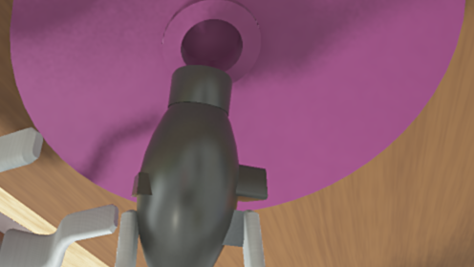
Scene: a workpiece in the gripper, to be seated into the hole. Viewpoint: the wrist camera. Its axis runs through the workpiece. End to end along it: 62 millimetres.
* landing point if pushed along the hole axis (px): (201, 62)
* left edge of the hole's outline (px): (181, 53)
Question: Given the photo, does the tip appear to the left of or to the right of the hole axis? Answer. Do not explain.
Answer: left
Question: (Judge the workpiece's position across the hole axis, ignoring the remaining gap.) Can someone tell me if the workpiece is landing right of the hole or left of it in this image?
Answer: It's landing left of it.
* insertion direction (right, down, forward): [-0.04, -0.81, 0.58]
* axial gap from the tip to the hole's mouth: 7.7 mm
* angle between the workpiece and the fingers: 32 degrees
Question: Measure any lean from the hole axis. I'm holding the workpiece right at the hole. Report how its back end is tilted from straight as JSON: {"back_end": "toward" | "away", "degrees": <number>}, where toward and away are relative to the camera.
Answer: {"back_end": "away", "degrees": 30}
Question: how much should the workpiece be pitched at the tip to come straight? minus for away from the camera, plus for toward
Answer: -30°
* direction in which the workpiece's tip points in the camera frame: [0.13, -0.99, 0.07]
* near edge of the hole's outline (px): (208, 19)
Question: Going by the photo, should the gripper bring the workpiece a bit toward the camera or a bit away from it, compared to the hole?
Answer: A bit toward the camera, 4.2 mm.
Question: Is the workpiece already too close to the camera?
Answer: No
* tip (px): (202, 77)
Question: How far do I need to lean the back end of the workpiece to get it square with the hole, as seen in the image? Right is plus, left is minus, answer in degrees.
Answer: 13°
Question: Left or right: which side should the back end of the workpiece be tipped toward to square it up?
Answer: Right
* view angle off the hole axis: 33 degrees
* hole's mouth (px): (211, 49)
